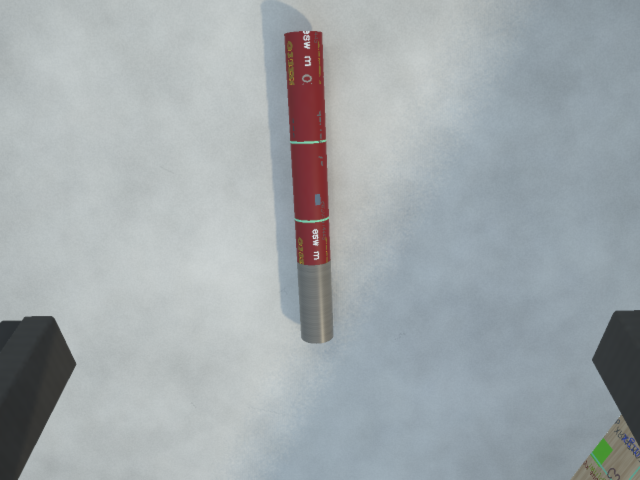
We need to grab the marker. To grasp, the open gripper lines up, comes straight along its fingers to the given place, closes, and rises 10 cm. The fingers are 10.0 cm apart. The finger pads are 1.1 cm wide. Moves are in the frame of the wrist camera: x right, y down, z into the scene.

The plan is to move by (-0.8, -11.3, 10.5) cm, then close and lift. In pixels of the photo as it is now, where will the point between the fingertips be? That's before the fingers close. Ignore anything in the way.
(306, 3)

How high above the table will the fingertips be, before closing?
1.6 cm

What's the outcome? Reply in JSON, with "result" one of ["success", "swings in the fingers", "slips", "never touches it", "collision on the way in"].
{"result": "never touches it"}
